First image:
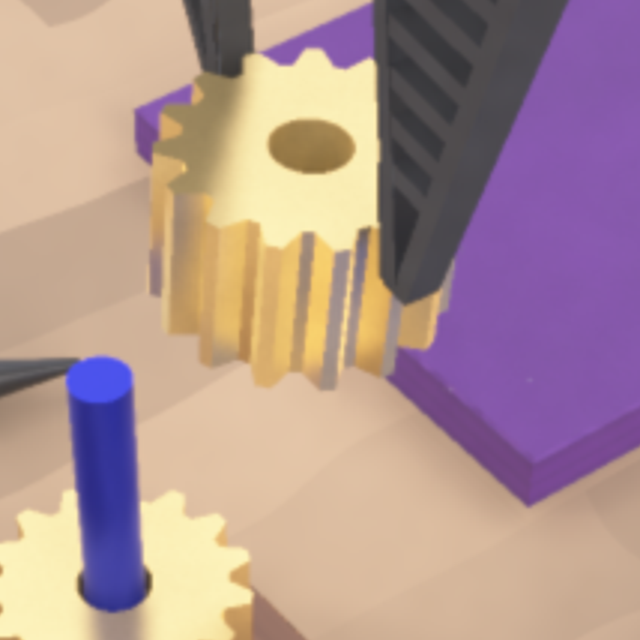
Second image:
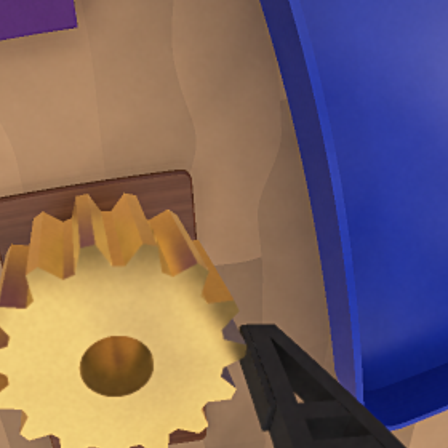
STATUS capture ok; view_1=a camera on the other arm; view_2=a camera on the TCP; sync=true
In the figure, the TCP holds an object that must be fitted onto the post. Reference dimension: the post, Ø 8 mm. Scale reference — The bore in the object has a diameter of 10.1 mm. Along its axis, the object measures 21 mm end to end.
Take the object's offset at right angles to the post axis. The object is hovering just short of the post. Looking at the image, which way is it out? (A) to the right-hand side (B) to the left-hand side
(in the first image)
A

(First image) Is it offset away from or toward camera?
Away

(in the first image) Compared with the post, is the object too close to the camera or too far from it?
Too far

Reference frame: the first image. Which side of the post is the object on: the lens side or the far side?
the far side

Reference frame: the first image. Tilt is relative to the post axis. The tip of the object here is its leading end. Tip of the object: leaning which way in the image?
Left

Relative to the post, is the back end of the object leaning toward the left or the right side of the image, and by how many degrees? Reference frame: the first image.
Toward the right side, 3 degrees

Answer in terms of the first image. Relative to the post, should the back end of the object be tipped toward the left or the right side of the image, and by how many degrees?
Toward the left side, 3 degrees
